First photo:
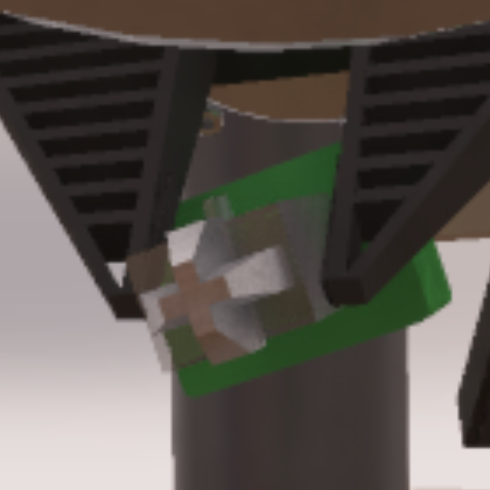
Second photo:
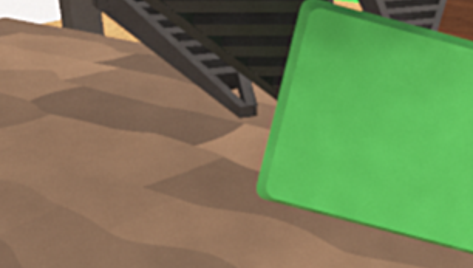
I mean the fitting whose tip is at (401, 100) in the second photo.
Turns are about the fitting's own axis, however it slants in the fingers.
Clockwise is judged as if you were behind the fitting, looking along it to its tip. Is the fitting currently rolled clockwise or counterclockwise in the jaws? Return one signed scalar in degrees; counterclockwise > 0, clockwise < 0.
-15

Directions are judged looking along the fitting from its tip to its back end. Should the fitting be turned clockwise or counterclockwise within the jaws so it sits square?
clockwise

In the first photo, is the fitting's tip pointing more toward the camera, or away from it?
toward
